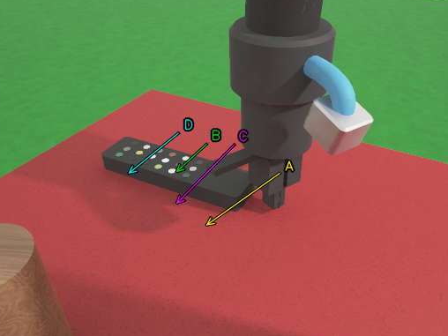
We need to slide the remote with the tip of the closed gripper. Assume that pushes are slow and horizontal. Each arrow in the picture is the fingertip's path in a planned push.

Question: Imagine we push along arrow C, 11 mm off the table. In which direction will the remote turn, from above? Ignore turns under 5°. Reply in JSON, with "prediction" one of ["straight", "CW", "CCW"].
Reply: {"prediction": "CW"}
